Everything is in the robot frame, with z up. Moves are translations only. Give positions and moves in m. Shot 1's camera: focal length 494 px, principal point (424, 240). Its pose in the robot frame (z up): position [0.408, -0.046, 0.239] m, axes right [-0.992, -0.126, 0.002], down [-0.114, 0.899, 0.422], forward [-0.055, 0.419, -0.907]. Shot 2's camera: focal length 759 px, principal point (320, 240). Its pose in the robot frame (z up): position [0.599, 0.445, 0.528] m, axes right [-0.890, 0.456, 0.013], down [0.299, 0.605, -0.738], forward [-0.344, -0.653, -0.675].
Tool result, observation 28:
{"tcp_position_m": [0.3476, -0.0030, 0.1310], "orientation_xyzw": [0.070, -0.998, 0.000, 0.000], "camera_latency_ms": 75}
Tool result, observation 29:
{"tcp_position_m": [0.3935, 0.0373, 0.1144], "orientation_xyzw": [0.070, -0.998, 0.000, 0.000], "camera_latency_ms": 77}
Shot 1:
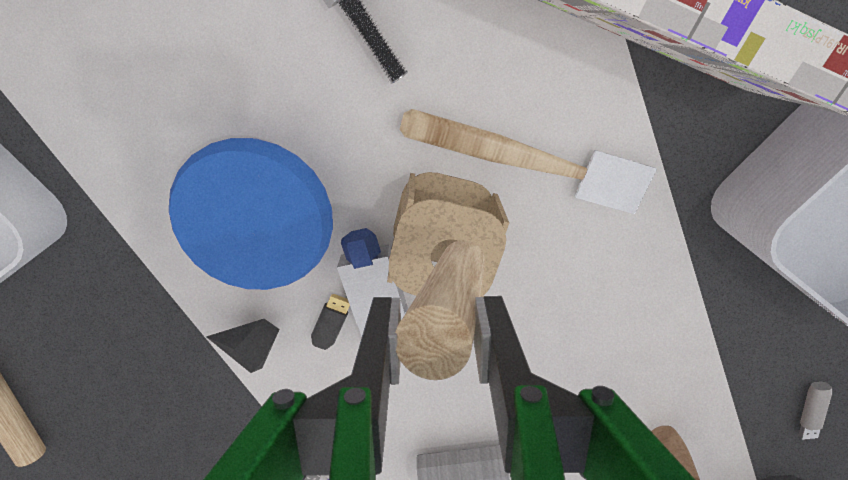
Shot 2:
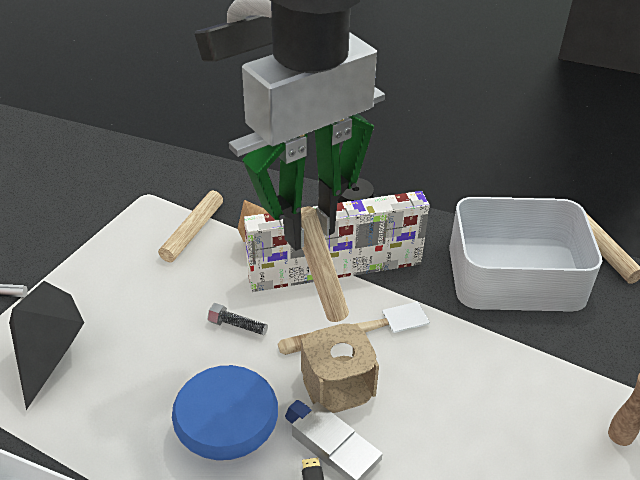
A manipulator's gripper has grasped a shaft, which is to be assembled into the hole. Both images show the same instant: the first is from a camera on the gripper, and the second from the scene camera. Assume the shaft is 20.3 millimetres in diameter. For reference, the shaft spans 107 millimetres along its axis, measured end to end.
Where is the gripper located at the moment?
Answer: [0.3935, 0.0373, 0.1144]
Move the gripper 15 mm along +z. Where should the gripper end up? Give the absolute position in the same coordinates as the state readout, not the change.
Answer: [0.3935, 0.0373, 0.1294]
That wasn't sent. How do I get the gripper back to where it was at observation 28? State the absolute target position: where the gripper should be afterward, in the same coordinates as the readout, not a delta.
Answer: [0.3476, -0.0030, 0.1310]
